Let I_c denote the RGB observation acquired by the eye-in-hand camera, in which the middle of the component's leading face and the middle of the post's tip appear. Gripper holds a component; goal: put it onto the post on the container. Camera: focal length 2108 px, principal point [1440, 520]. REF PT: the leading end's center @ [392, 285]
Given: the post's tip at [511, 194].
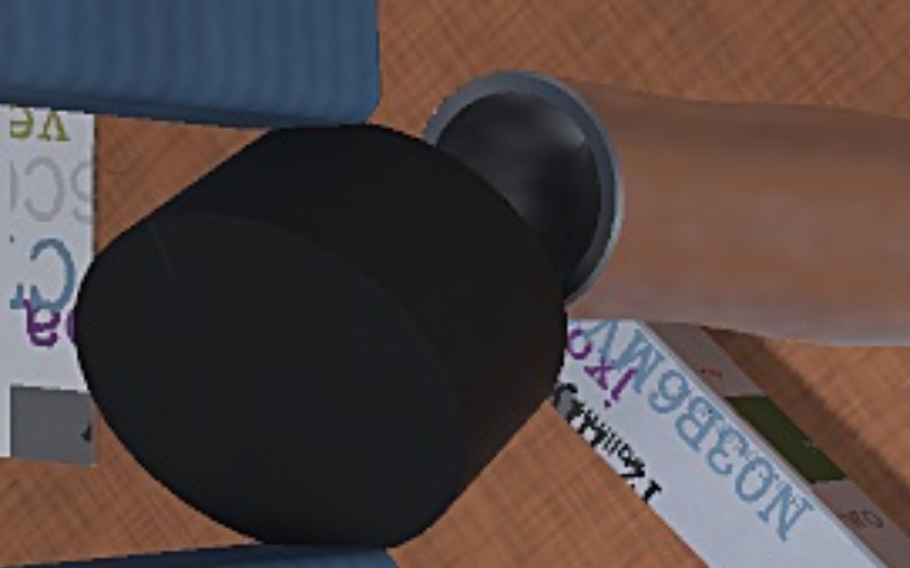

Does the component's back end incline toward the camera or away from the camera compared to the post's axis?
Toward
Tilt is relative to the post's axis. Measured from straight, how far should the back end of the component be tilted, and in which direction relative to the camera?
10°, away from the camera
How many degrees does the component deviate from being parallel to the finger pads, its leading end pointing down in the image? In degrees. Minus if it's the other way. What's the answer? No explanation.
-28
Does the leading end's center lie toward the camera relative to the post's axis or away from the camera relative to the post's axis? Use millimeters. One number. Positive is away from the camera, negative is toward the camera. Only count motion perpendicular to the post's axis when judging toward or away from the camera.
1.9
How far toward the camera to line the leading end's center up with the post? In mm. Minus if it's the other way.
1.9
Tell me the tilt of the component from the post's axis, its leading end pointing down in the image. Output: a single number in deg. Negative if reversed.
-28
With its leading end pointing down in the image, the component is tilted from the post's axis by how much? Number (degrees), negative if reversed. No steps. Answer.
-28
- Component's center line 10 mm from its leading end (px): [286, 380]
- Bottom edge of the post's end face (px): [509, 318]
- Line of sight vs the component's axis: 41°
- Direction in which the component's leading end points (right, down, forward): [0.10, -0.55, 0.83]
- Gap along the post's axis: 6.7 mm
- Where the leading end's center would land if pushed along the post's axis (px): [480, 288]
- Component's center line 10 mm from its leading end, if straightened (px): [240, 280]
